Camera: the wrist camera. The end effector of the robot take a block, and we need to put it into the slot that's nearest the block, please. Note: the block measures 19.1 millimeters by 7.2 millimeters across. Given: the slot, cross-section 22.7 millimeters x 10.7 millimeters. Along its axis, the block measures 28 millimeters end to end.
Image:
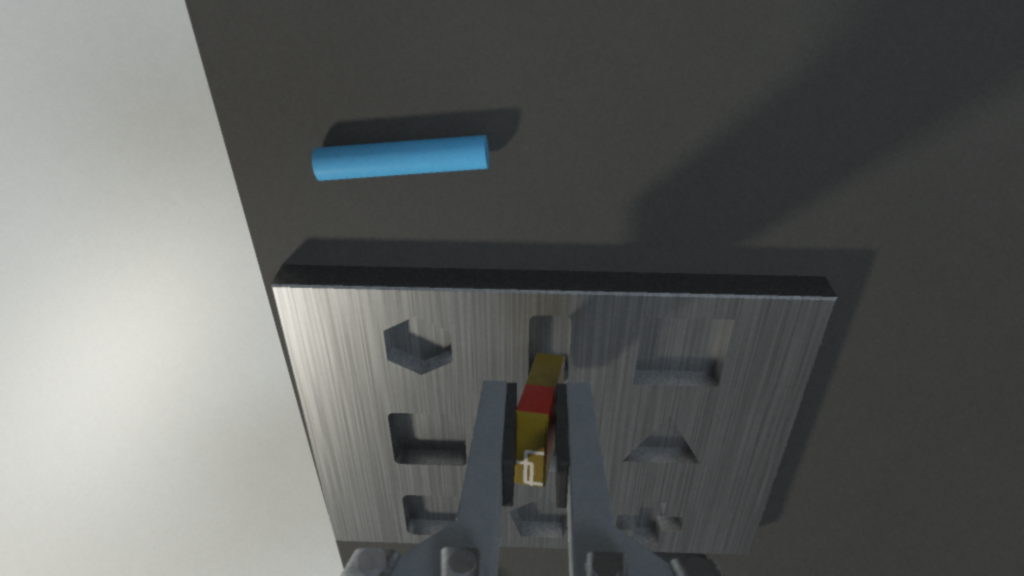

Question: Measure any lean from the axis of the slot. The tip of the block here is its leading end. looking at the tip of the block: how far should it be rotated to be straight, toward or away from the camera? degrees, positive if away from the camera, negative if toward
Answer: -14°
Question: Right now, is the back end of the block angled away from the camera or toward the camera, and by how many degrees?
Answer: Toward the camera, 14 degrees
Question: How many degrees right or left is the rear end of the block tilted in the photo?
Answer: 9° left.
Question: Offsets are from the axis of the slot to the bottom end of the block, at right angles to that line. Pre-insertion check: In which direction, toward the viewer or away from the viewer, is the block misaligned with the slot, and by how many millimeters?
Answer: Away from the viewer, 5.6 mm
